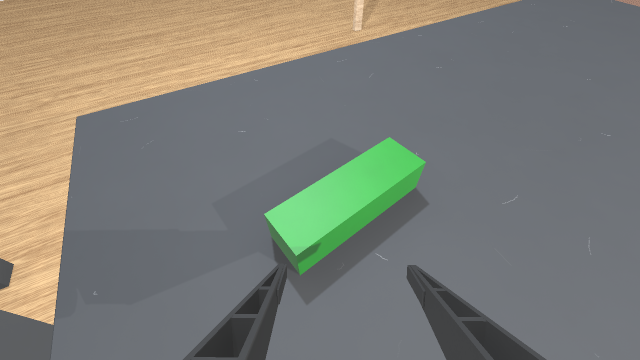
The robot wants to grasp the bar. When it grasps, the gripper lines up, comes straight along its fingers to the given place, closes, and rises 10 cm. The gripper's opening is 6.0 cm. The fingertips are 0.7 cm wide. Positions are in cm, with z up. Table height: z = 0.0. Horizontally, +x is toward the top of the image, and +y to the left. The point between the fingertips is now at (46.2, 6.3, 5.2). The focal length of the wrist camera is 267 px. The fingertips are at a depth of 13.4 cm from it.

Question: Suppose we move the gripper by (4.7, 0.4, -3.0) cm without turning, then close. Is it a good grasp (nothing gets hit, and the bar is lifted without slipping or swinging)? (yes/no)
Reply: no
